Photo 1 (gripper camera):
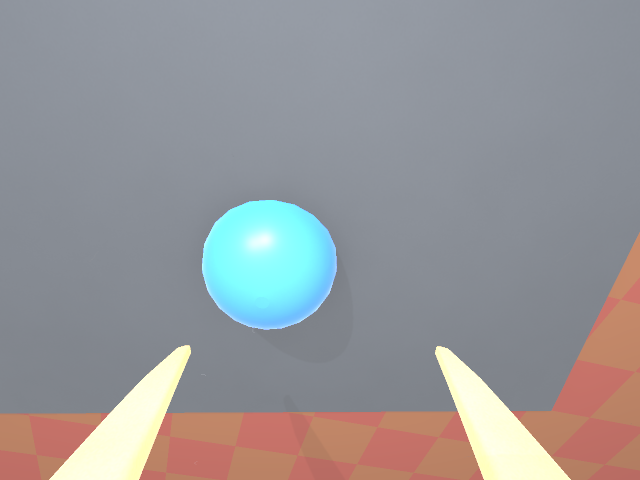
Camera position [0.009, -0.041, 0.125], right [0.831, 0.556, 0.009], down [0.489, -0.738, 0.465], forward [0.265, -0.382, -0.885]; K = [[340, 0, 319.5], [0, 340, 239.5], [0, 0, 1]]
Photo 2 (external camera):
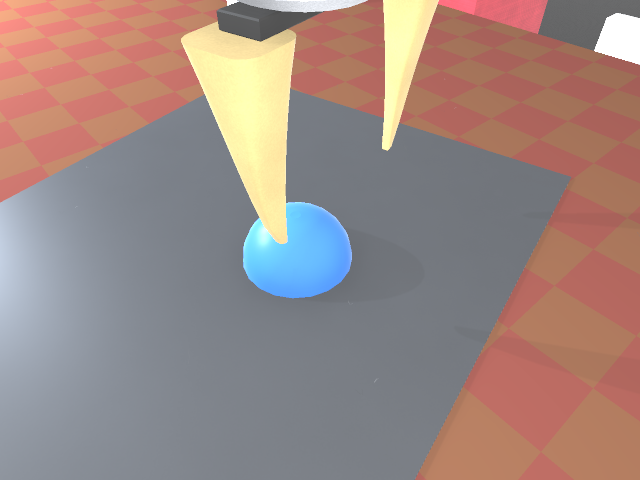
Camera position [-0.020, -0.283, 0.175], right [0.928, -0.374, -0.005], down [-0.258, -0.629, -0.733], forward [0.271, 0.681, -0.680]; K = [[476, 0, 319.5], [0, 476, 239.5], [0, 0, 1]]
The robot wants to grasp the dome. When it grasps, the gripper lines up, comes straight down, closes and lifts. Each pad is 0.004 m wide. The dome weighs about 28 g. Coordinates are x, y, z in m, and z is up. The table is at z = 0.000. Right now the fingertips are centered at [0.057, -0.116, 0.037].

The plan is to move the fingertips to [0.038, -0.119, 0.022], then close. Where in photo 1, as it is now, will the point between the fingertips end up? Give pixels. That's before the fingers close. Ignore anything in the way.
[267, 301]

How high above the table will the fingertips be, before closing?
0.022 m

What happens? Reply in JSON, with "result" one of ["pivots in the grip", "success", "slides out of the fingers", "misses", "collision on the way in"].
{"result": "slides out of the fingers"}
